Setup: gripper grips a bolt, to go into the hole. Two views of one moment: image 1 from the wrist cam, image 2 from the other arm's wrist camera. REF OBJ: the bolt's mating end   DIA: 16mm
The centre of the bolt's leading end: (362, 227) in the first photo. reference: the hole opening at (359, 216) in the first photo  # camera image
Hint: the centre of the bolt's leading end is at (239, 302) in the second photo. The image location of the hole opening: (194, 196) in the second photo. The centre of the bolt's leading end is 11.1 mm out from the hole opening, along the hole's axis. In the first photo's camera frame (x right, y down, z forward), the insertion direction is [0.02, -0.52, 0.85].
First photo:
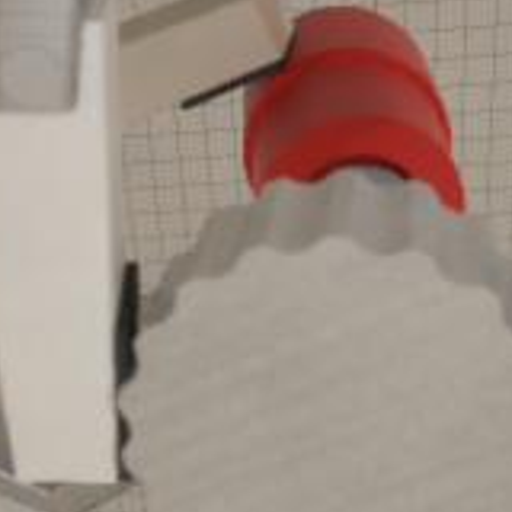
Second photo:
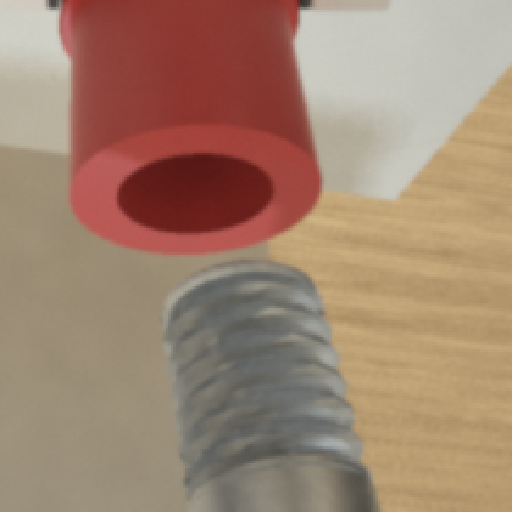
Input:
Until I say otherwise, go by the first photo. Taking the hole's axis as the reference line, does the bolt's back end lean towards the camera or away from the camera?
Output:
towards
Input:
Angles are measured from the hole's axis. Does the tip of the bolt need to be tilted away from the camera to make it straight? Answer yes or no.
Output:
no
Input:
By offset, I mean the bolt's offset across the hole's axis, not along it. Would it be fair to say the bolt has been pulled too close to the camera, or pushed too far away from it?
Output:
pulled
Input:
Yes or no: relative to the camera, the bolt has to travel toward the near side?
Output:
No
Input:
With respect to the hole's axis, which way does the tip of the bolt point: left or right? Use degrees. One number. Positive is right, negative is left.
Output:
7
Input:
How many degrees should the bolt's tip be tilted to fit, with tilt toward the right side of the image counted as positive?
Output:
-7°
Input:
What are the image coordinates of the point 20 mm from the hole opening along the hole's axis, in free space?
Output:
(373, 288)
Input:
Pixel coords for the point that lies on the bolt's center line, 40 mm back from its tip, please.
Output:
(338, 408)
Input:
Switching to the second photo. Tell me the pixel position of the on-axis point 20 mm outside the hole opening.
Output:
(214, 394)
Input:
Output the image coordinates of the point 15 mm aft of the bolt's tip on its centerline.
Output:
(273, 464)
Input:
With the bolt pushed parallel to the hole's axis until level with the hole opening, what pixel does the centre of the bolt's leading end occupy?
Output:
(226, 200)
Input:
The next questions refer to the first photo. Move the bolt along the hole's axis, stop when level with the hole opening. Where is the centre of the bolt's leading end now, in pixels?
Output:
(355, 190)
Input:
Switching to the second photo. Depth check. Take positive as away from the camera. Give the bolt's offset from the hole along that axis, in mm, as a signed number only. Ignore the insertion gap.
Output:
+1
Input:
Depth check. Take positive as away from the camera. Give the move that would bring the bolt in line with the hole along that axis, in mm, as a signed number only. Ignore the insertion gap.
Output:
-1
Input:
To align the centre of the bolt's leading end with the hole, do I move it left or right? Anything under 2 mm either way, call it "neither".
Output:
left
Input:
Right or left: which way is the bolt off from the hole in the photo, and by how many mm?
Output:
Right, 3 mm
